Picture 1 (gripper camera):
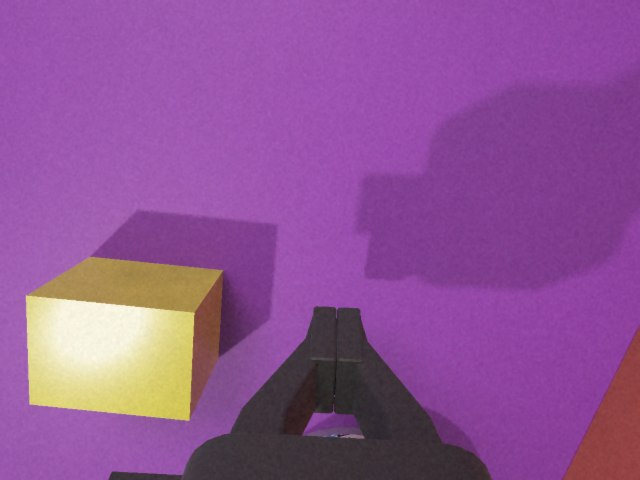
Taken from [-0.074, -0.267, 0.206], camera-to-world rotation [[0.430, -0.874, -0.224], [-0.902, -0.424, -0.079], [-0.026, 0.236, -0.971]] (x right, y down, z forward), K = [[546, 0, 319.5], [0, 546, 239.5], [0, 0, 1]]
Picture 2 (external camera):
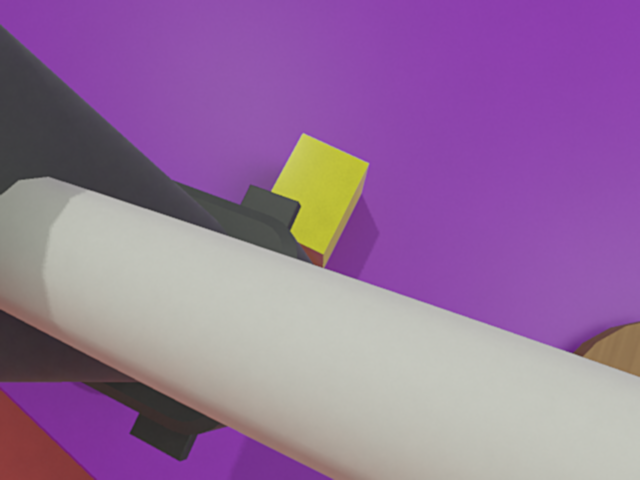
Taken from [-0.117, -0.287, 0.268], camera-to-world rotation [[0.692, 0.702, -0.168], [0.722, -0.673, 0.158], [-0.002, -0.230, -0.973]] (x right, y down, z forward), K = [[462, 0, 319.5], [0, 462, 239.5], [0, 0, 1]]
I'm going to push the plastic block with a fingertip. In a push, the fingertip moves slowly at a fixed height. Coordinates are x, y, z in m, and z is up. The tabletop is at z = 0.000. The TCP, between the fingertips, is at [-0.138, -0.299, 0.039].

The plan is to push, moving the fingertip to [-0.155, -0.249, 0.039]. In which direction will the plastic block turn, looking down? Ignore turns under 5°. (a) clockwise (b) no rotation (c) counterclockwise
c

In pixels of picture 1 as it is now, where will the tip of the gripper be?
[178, 311]

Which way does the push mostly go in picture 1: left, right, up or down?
left

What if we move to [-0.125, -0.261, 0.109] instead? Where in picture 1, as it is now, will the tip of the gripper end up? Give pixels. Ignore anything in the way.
[188, 339]

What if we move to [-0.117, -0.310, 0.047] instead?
[400, 300]
